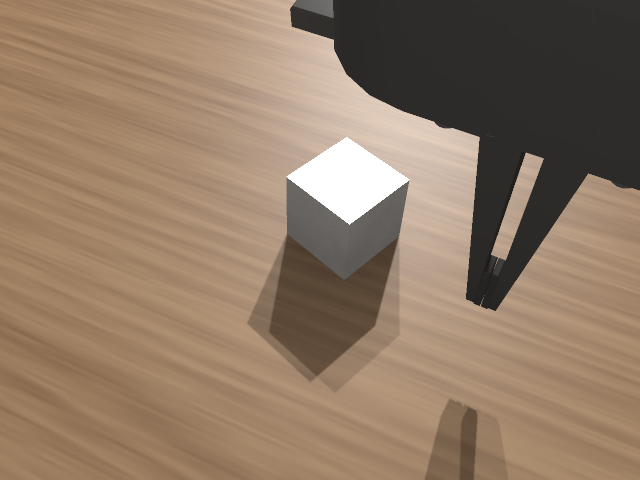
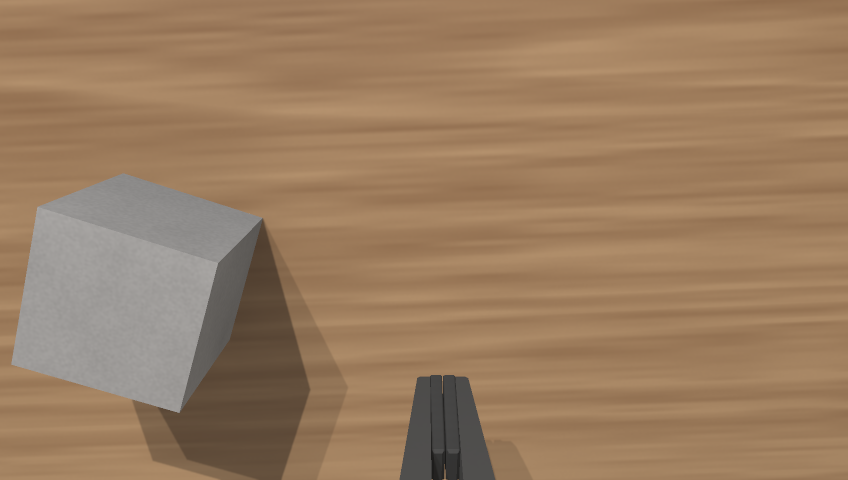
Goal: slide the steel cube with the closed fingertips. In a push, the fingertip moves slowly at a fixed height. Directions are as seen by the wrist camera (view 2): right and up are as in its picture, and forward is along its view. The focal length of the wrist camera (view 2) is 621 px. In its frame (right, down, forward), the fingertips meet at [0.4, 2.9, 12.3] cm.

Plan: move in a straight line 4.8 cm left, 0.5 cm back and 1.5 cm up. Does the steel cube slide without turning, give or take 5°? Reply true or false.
true

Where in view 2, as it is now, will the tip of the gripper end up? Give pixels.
[191, 312]

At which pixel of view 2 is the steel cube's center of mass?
[149, 284]

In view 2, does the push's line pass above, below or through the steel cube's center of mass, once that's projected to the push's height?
Through it
